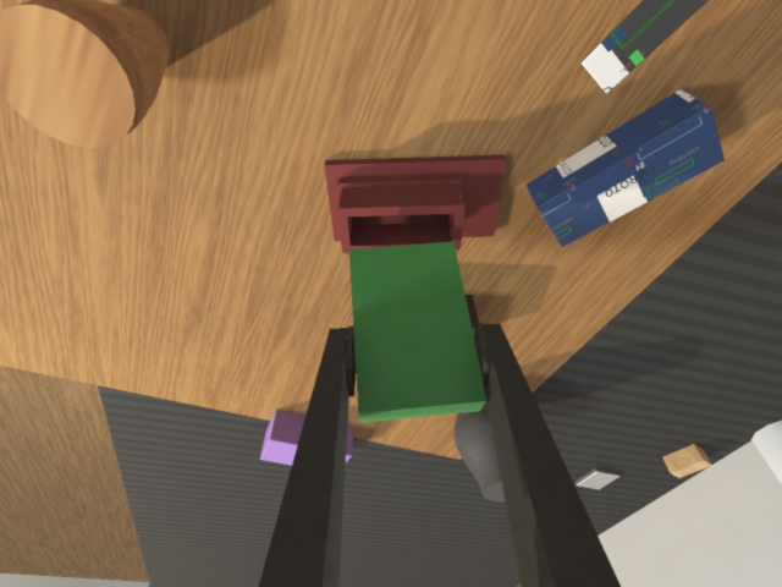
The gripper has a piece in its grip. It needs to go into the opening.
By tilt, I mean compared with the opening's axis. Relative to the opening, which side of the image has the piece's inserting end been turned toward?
Left
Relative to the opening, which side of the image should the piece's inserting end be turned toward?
Right
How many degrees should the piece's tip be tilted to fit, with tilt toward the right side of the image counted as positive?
3.3°
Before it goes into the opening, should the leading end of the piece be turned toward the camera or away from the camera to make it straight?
away
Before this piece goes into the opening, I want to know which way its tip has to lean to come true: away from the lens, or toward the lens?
Away from the lens
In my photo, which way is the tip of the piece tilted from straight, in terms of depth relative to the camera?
Toward the camera
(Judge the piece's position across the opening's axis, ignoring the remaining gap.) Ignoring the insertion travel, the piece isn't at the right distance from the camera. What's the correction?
Bring it closer to the camera.
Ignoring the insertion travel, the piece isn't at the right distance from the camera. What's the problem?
It's too far from the camera.
